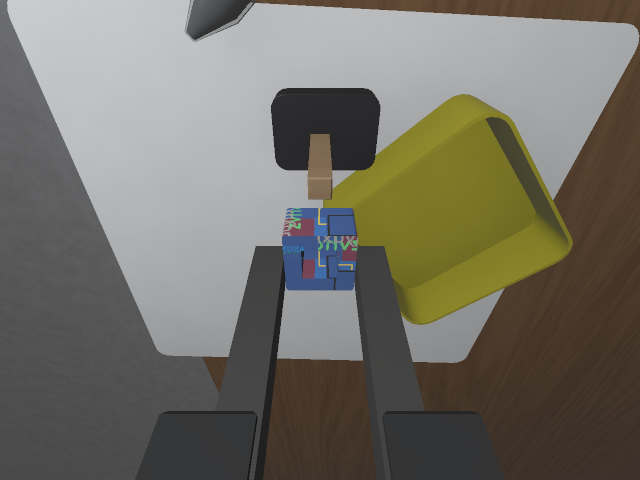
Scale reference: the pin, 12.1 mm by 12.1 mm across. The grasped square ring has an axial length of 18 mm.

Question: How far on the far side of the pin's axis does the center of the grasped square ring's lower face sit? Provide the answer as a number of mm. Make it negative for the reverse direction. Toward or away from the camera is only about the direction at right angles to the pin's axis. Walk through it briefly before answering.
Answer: Leading end at (320,234), pin at (320,189)
Gap along the axis ≈ 38.5 mm
Pushed straight on, it lands at (320,189)
Its miss has a component of 0.2 px nearer to the camera
Scale that way ≈ 1.83 px/mm
Offset = 0.2 / 1.83 = 0.1 mm
So: -0.1
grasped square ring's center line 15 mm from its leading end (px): (319,259)
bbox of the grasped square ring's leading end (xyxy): [286, 207, 353, 259]
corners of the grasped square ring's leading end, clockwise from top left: (286,207), (353,207), (349,259), (290,259)
